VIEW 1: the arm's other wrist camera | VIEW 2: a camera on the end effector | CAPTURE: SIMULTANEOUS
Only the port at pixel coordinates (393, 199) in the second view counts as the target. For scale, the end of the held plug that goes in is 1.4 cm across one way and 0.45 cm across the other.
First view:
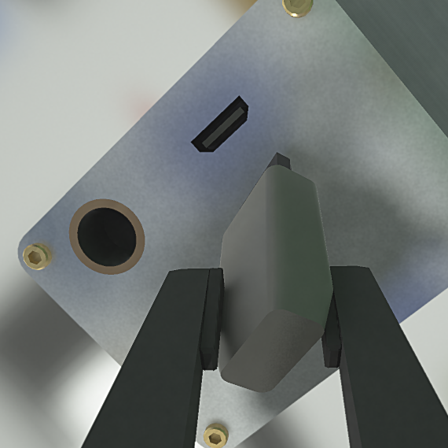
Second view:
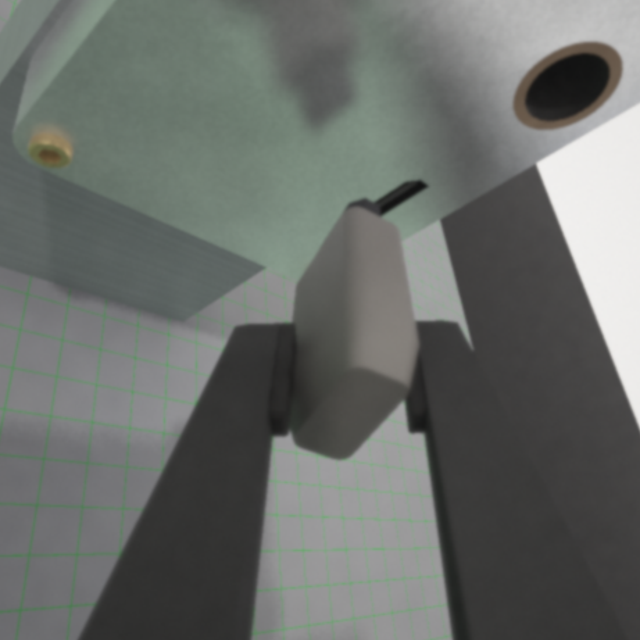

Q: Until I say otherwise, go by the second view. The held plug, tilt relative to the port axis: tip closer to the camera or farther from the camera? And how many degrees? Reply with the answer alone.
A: 23° farther
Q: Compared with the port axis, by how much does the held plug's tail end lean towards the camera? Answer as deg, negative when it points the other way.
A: 23
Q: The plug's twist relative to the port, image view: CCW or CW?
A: CCW
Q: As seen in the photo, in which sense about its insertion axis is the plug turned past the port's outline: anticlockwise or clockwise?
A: anticlockwise
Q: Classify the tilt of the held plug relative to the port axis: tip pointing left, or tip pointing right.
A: right
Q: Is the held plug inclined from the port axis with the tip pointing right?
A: yes
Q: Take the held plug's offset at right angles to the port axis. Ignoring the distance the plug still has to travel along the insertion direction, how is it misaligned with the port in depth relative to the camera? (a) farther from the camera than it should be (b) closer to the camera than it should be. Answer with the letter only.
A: b
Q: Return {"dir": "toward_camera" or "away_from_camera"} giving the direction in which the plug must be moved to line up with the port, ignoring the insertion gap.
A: {"dir": "away_from_camera"}
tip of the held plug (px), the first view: (268, 186)
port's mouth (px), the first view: (222, 127)
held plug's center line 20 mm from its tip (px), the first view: (268, 253)
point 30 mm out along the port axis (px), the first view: (183, 135)
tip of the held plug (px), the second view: (345, 230)
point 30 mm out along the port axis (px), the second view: (422, 336)
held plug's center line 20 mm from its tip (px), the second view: (347, 305)
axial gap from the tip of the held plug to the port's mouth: 13.7 mm
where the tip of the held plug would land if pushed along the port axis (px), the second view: (336, 169)
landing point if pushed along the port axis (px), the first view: (275, 176)
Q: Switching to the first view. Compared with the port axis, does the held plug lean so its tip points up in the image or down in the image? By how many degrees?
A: 23° up
